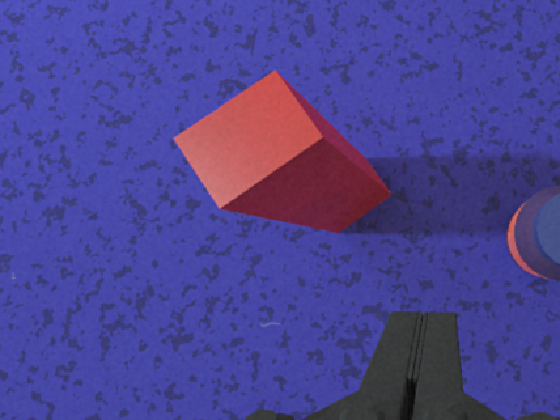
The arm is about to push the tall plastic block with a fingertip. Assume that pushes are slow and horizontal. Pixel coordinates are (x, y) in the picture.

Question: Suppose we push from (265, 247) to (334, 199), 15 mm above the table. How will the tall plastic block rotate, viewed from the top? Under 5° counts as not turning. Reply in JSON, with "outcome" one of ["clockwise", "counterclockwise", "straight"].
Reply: {"outcome": "straight"}
